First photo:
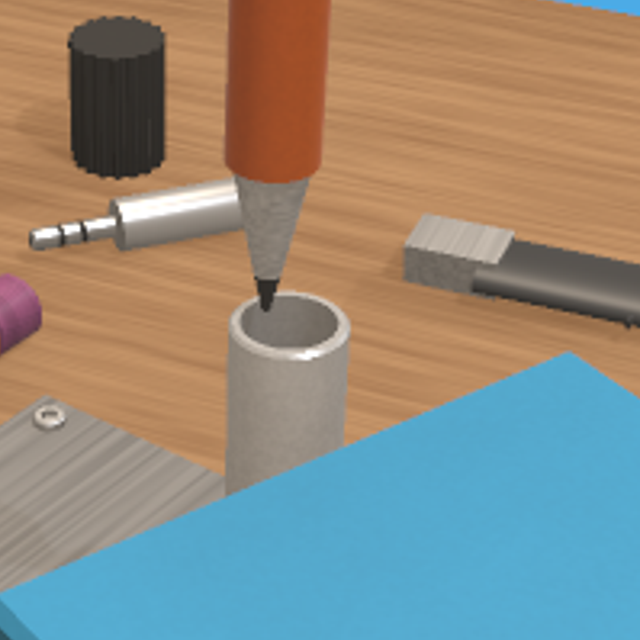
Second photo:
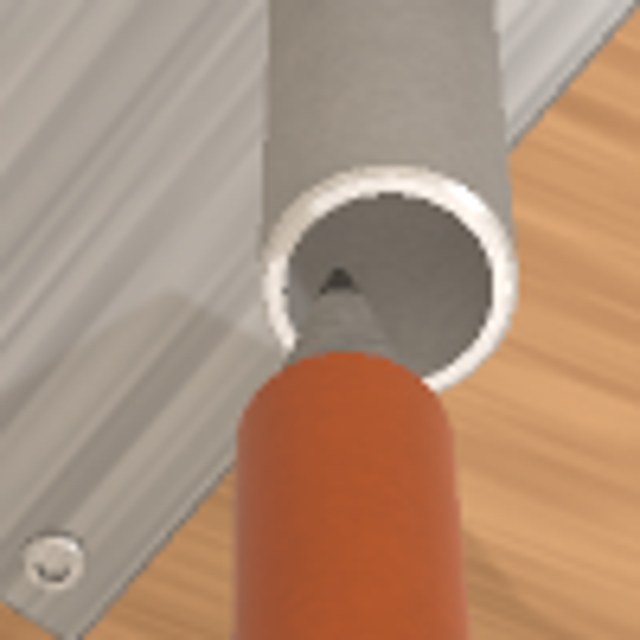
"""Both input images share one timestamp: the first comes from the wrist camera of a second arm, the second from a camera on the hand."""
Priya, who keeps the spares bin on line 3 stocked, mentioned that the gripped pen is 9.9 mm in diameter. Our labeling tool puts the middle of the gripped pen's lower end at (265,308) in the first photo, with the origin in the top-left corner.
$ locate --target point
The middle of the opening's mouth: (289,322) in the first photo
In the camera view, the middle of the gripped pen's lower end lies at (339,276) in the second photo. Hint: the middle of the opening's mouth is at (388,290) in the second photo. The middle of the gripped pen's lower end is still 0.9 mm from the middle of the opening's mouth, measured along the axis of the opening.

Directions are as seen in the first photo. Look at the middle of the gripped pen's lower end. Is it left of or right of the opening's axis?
left

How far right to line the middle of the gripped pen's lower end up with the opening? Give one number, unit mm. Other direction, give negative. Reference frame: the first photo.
2.5

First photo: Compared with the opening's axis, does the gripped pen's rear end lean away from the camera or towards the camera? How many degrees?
1° away

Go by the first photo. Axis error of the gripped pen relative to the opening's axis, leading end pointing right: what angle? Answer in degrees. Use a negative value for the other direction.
-1

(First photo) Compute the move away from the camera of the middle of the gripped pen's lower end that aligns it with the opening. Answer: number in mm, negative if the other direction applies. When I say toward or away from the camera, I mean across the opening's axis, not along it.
-1.0

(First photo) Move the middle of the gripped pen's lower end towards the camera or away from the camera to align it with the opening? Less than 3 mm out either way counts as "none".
none
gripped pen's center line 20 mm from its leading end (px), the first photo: (273,137)
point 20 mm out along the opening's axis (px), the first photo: (295,152)
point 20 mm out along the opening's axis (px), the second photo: (393,494)
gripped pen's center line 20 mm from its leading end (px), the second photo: (345,477)
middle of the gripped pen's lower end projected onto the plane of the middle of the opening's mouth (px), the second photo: (339,268)
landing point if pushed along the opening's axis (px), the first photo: (265,316)
